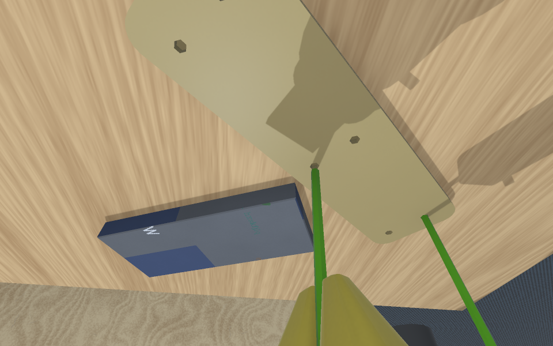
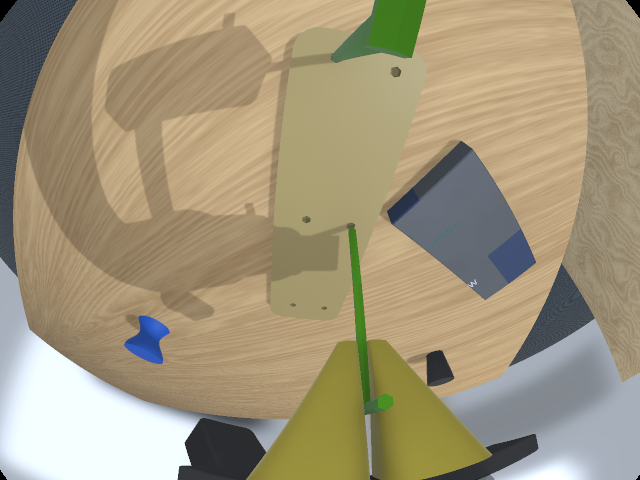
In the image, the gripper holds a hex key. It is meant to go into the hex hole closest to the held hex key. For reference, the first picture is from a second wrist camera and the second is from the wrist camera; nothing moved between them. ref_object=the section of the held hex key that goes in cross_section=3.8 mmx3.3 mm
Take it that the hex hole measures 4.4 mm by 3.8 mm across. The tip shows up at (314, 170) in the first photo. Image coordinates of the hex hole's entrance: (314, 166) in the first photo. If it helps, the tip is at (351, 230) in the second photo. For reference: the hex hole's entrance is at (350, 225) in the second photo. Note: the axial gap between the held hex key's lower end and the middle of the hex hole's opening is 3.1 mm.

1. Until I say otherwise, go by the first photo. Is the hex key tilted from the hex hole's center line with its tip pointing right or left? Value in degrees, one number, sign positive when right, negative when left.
4
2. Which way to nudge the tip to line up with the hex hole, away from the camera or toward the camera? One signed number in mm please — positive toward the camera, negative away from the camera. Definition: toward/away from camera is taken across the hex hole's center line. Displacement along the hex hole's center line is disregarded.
0
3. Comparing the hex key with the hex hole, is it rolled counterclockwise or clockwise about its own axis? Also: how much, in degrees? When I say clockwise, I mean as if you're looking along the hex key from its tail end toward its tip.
Hard to tell from this view: probably between 3° counterclockwise and 35° counterclockwise. A closer look or another angle would help.
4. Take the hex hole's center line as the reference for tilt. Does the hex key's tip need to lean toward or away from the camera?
It needs to lean toward the camera.
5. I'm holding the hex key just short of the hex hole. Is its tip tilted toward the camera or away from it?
Away from the camera.
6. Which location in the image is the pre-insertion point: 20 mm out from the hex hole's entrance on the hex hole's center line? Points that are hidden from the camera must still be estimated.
(319, 198)
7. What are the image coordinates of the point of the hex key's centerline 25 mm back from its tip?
(317, 211)
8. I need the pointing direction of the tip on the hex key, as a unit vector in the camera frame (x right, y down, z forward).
[0.08, -0.61, 0.79]
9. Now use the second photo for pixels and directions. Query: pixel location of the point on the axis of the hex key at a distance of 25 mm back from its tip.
(356, 274)
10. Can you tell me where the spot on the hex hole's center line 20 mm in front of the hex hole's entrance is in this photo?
(355, 255)
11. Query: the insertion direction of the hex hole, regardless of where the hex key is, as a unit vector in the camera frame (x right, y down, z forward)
[0.00, -0.67, 0.74]
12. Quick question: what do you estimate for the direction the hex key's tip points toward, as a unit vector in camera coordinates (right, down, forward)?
[0.01, -0.75, 0.66]
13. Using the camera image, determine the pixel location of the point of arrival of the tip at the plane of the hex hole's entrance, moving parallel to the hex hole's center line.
(351, 226)
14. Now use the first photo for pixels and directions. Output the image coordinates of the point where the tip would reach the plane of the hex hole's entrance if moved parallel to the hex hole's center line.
(314, 166)
